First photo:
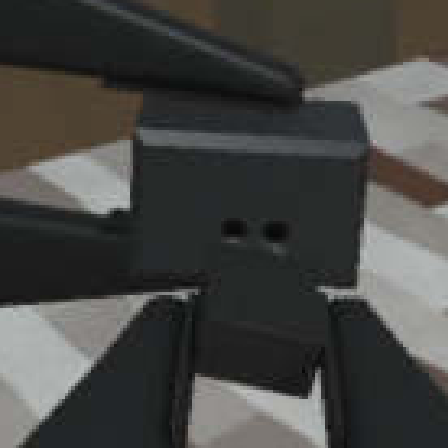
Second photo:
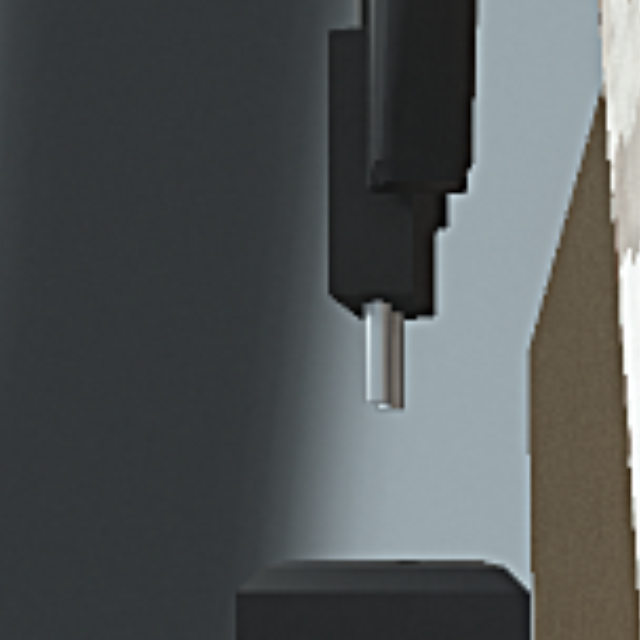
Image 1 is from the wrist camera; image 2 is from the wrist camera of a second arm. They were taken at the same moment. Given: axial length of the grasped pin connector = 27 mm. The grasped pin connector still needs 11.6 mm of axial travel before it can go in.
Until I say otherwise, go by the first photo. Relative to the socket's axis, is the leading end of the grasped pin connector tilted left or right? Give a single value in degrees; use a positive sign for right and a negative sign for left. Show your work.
Leading end at (255, 251)
20 mm back along its center line: (257, 327)
If it were straight, that would be at (254, 327)
The difference has a component of 2.4 px right
At about 10.48 px/mm, that's 2.4 / 10.48 = 0.2 mm
Its tail end leans asin(0.2 / 20) = 1° that way, so its leading end points left
So: -1
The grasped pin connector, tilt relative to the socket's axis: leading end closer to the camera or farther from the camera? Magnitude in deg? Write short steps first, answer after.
If it were straight, the grasped pin connector would be seen about 21° from end-on
It's seen about 21° from end-on
Its tail end leans 21 - 21 = 0°
So: 0°
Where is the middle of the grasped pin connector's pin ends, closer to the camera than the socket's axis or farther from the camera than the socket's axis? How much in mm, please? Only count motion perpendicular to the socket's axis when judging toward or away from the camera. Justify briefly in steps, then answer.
The first photo: leading end at (255, 251), socket at (254, 233)
The second photo: leading end at (384, 406), socket at (414, 562)
Let g be the gap along the axis, d the offset away from the first photo's camera, and s the offset to the right in the first photo
s ≈ 0.1 mm
In the first photo it looks 2.0 mm out along the axis: 0.35 g + 0.94 d = 2.0
In the second photo it looks 11.6 mm out along the axis: 1.0 g + 0.02 s = 11.6
Solving: g = 11.6 mm, d = -2.2 mm
So: 2.2 mm closer
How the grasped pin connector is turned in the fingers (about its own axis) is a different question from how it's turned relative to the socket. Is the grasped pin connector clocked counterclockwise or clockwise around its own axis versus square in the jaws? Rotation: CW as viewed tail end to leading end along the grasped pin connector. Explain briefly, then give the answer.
Across its leading end, its midline runs from (224, 244) to (285, 258)
Square in the fingers, that would run from (223, 251) to (286, 251)
So it's rolled about 14° clockwise
So: clockwise
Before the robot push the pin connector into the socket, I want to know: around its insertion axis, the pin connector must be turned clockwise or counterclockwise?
Counterclockwise
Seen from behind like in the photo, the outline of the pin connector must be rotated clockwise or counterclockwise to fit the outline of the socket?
counterclockwise
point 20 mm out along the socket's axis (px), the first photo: (253, 300)
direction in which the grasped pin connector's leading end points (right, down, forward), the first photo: [-0.02, -0.28, 0.96]
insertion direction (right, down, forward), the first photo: [-0.01, -0.28, 0.96]
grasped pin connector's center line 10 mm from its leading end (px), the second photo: (384, 272)
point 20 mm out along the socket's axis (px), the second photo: (414, 293)
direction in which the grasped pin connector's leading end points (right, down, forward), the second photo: [0.00, 1.00, -0.01]
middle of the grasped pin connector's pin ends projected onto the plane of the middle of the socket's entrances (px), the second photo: (384, 562)
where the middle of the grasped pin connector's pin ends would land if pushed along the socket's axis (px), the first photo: (255, 216)
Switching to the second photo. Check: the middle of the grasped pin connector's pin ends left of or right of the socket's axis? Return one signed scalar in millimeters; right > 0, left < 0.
-2.2
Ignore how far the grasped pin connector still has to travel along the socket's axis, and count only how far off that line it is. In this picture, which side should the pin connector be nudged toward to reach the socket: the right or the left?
It should be nudged toward the right.
